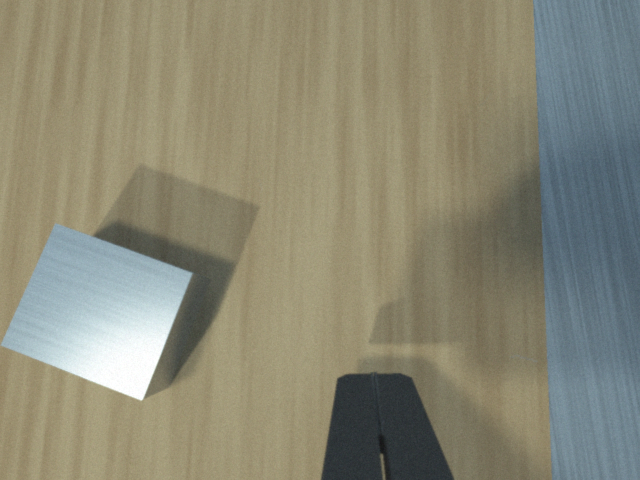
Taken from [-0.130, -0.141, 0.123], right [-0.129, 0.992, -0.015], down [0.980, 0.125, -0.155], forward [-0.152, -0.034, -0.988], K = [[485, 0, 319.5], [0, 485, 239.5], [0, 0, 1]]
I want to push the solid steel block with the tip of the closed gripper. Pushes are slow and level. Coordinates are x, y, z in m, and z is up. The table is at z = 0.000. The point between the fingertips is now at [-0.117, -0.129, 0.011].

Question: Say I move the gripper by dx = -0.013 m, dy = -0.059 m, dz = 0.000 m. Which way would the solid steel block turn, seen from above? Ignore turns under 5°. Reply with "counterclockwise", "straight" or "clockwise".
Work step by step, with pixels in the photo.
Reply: The push goes from [373, 381] to [123, 287].
In the photo, it goes mostly left.
The center of mass is at [114, 309]. Projected to the push's height, it's at [109, 309].
The push's line passes above the center of mass.
Pushing left, above the center of mass, turns it counterclockwise.
Answer: counterclockwise
